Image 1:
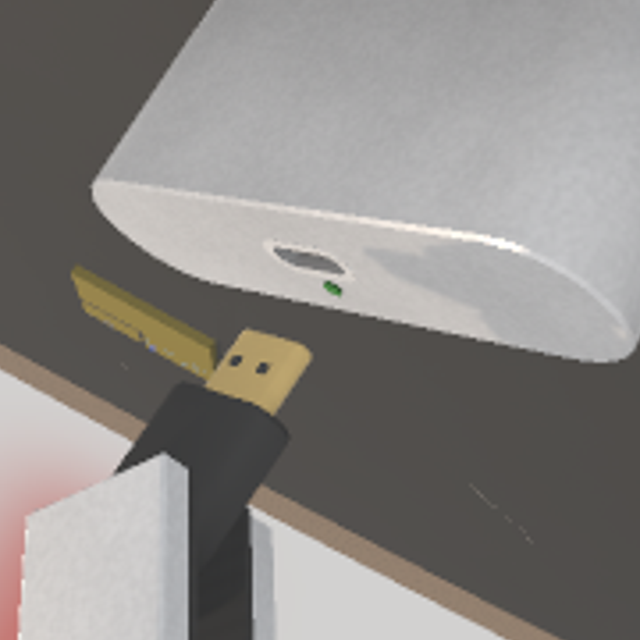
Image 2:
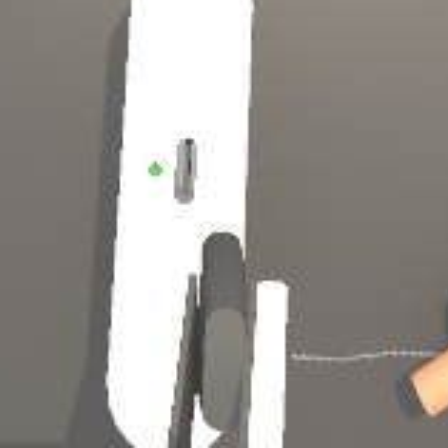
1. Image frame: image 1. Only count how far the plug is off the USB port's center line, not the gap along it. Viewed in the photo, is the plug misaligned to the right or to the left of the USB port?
Right
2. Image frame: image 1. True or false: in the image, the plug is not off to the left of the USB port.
True
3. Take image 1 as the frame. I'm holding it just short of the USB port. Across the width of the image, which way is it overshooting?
To the right.
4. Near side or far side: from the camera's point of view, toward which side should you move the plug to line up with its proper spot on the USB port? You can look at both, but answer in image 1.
Far side
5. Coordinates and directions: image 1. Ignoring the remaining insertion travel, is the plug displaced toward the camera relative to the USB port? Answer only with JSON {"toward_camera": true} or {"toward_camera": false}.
{"toward_camera": true}
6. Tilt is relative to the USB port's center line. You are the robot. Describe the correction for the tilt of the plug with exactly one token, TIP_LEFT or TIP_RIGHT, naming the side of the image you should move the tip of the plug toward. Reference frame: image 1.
TIP_LEFT
